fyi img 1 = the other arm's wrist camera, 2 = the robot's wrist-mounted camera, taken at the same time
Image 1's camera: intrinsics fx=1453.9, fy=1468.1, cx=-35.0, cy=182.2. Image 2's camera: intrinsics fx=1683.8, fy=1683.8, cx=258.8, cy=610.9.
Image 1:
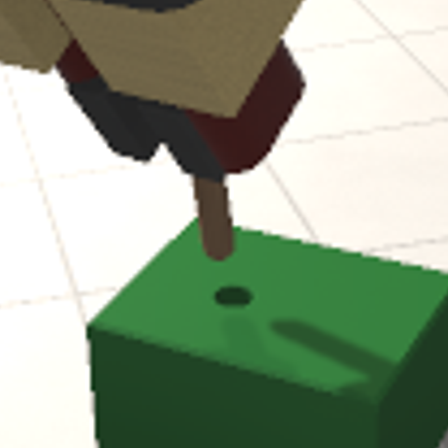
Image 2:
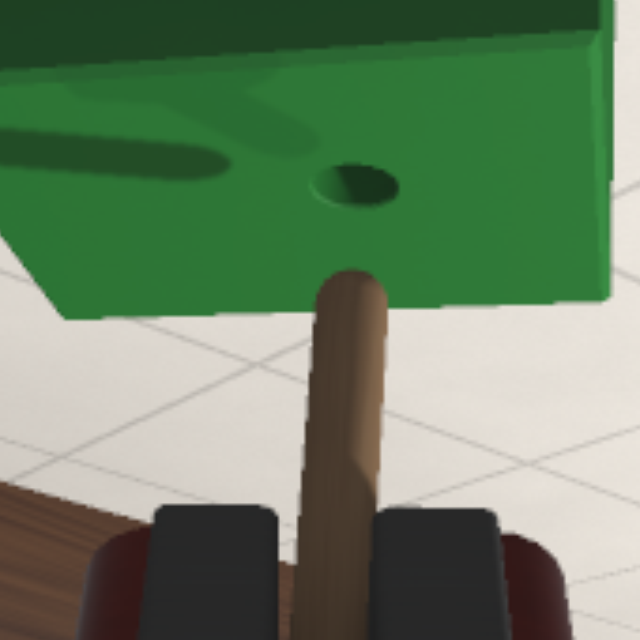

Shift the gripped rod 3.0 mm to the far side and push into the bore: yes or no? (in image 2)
No. Swing the gripped rod's rear end 9° to the far side, pivoting on its tip. Then make that move, and push it straight in.
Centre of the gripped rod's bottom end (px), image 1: x=220, y=256
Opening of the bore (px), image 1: x=234, y=296
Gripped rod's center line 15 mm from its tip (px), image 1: x=209, y=185
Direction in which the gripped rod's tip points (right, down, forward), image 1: [0.22, 0.81, 0.55]
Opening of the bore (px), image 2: x=354, y=187
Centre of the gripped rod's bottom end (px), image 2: x=353, y=276
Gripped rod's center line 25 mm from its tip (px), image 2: x=333, y=570
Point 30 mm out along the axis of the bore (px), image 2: x=333, y=547
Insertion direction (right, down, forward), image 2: [0.07, -0.96, 0.26]
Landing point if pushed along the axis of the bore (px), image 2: x=359, y=168
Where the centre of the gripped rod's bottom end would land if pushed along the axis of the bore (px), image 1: x=222, y=303

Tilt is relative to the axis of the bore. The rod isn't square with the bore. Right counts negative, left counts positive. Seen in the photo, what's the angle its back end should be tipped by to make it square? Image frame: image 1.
-5°

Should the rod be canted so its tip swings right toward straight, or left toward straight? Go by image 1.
Left
